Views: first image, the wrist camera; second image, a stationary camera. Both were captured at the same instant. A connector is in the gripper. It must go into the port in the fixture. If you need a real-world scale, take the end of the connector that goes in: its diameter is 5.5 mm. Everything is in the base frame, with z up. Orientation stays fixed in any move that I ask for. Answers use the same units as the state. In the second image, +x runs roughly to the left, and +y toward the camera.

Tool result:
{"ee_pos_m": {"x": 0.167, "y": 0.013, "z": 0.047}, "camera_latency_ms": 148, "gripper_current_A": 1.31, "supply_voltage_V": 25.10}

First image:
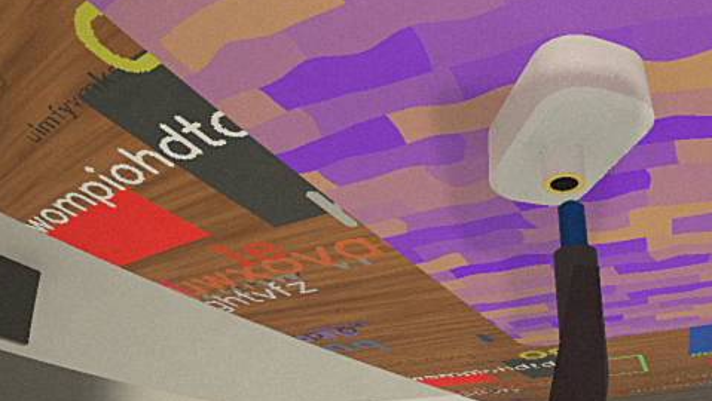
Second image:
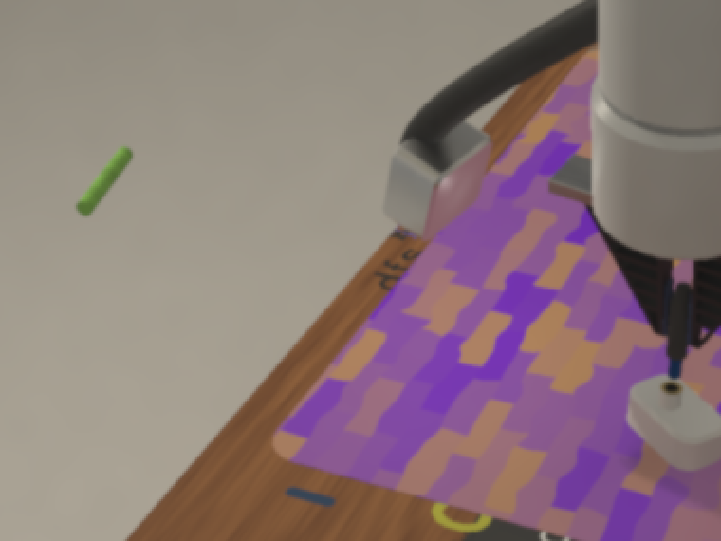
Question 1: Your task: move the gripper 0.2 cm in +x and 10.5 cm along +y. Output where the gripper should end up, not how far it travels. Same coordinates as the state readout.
{"x": 0.169, "y": 0.118, "z": 0.047}
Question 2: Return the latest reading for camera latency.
148 ms
